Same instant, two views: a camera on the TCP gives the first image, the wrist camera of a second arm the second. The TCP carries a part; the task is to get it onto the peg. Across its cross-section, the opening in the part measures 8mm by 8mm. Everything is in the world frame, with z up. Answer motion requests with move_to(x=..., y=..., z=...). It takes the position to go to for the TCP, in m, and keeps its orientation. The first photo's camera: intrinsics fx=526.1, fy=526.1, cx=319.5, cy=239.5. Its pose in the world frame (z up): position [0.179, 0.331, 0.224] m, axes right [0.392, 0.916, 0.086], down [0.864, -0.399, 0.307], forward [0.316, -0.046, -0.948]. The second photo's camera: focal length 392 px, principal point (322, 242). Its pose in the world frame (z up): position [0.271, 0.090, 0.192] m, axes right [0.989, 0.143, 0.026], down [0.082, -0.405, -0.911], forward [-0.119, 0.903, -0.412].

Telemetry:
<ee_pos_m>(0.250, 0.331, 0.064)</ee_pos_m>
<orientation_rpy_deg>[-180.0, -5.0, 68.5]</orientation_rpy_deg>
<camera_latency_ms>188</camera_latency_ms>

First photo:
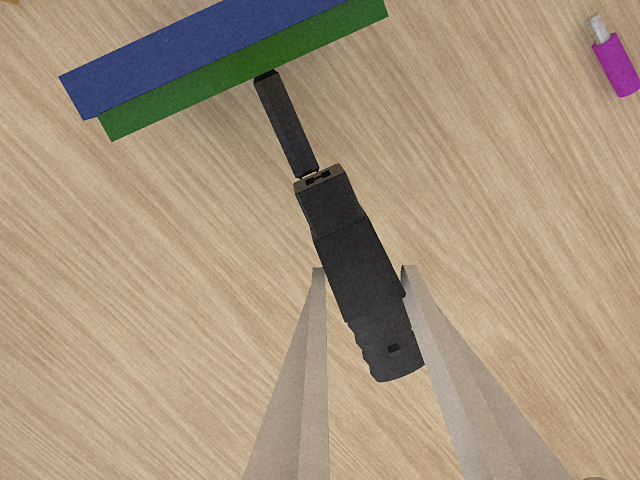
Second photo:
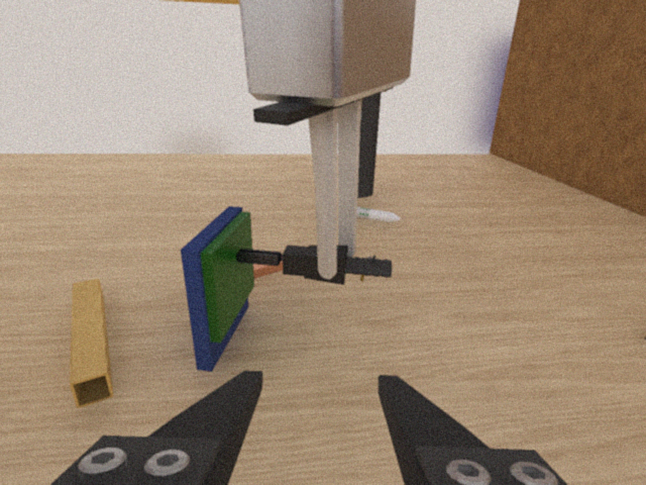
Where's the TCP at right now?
(0.250, 0.331, 0.064)
